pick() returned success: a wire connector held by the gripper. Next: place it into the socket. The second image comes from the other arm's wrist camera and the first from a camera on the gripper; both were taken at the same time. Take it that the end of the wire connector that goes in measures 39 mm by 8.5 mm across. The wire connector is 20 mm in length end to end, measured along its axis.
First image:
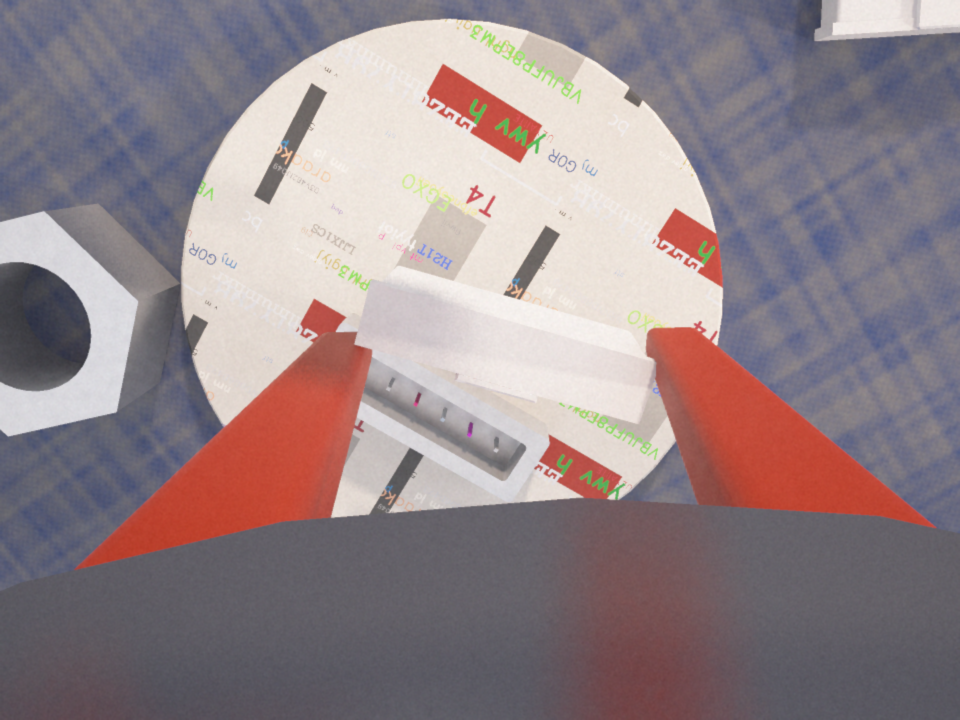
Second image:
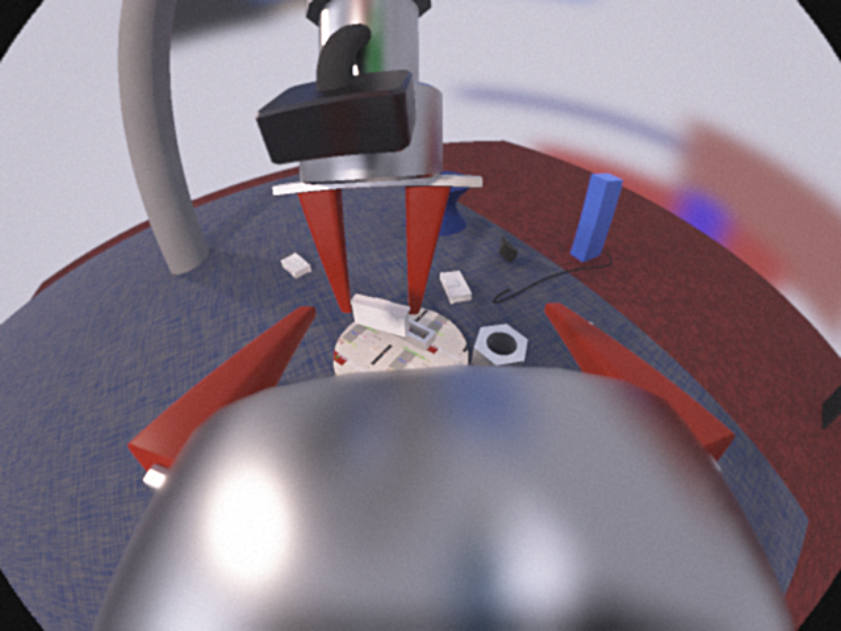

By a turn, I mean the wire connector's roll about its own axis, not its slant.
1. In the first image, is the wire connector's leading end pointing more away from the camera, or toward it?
Away
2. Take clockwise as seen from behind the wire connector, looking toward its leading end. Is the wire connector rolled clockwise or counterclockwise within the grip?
Clockwise
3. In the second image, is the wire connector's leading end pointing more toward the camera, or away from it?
Away
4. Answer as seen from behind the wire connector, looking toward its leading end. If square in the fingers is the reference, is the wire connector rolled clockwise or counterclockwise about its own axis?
Clockwise
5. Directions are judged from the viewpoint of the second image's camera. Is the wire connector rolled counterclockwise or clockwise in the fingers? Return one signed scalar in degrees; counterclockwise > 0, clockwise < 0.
-17
